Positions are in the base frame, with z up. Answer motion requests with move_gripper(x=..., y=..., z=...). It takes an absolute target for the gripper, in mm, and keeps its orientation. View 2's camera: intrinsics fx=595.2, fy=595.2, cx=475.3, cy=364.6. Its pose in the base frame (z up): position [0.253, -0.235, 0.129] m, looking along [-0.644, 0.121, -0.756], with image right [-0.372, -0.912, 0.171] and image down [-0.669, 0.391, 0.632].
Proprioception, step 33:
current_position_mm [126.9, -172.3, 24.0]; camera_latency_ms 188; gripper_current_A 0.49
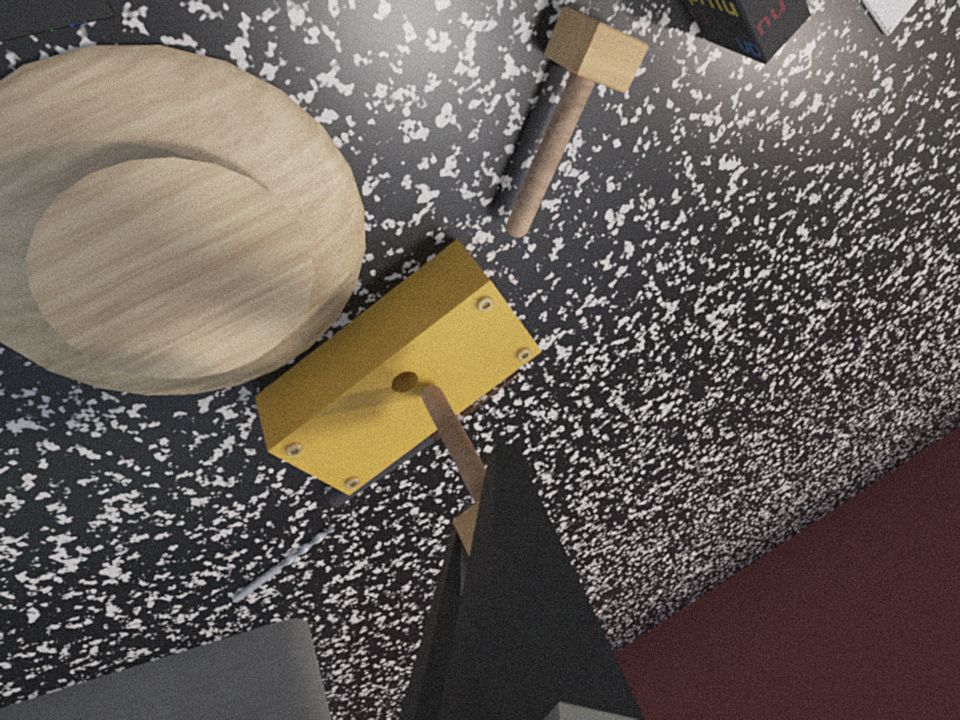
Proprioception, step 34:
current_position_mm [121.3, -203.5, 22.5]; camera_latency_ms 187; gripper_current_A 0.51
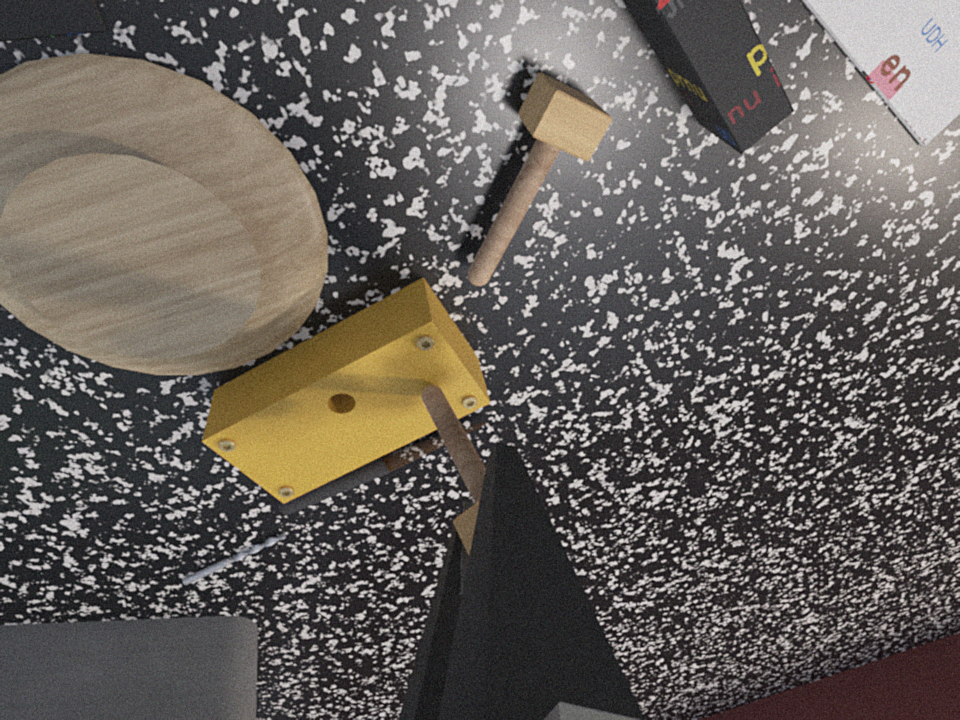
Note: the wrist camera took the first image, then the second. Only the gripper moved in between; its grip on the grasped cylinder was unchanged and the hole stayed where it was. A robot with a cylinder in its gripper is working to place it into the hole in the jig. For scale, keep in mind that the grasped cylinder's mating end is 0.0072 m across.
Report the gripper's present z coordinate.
22.5 mm
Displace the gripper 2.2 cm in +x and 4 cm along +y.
move_gripper(x=143.3, y=-163.5, z=22.5)
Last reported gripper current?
0.51 A
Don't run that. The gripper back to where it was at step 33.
move_gripper(x=126.9, y=-172.3, z=24.0)
